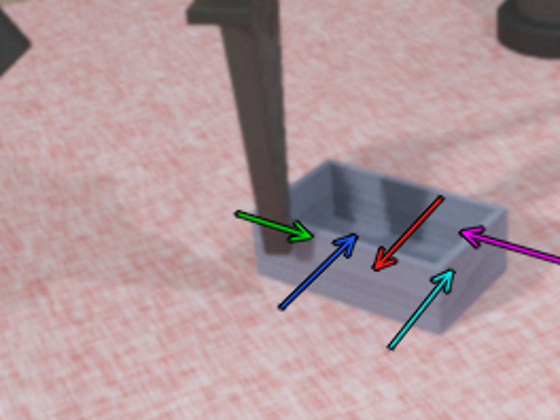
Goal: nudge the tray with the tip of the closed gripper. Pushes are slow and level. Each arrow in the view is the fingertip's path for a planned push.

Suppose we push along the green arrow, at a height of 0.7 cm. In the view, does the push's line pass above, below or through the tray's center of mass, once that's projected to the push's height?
Through it

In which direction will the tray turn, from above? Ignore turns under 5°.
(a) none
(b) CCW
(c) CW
a
